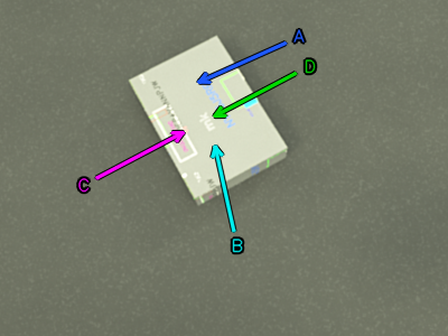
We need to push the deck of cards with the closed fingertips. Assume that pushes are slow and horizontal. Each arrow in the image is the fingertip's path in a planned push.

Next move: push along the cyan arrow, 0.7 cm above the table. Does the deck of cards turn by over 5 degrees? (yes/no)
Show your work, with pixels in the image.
The push goes from (233, 230) to (215, 146).
In the image, it goes mostly up.
The center of mass is at (207, 118).
The push's line passes through the center of mass.
Pushing up, through the center of mass, slides it with almost no turn.
Answer: no
